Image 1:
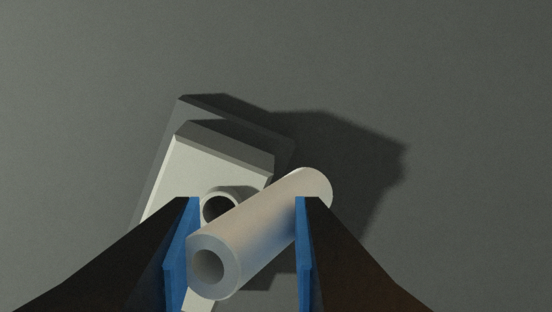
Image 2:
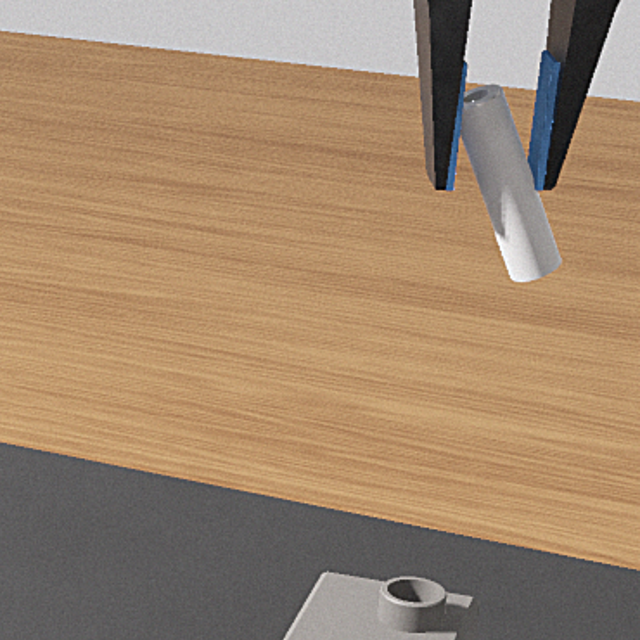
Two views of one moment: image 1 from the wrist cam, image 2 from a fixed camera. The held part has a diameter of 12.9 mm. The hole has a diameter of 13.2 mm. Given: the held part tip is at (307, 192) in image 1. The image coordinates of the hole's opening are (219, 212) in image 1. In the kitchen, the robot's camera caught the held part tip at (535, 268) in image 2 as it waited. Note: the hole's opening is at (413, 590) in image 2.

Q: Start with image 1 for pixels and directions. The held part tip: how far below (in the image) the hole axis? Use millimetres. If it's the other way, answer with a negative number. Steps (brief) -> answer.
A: Leading end at (307, 192), hole at (219, 212)
Gap along the axis ≈ 75.0 mm
Pushed straight in, it lands at (298, 135)
Its miss has a component of 77.3 px toward the top of the picture
Scale that way ≈ 2.57 px/mm
Offset = 77.3 / 2.57 = 30.1 mm
=> -30.1

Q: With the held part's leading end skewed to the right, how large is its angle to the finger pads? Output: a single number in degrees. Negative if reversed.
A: +24

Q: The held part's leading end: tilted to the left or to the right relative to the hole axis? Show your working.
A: Leading end at (307, 192)
30 mm back along its center line: (253, 233)
If it were straight, that would be at (315, 235)
The difference has a component of 61.5 px to the left
At about 5.03 px/mm, that's 61.5 / 5.03 = 12.2 mm
Its back end leans asin(12.2 / 30) = 24° that way, so its leading end points to the right
=> Right

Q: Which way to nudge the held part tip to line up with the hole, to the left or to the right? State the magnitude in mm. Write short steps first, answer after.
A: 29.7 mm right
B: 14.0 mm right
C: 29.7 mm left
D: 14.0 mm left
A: Leading end at (307, 192), hole at (219, 212)
Gap along the axis ≈ 75.0 mm
Pushed straight in, it lands at (298, 135)
Its miss has a component of 79.1 px to the right
Scale that way ≈ 2.66 px/mm
Offset = 79.1 / 2.66 = 29.7 mm
=> C

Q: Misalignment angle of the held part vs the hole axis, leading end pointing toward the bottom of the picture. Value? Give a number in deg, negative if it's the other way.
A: -1
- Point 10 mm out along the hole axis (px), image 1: (217, 220)
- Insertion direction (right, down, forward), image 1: [0.01, -0.22, 0.97]
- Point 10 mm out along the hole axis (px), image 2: (417, 554)
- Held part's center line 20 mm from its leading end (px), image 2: (511, 197)
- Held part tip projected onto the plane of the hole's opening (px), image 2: (504, 539)

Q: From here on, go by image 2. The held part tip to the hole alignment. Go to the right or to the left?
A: Left

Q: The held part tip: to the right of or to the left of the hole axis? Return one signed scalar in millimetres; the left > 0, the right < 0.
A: -21.2
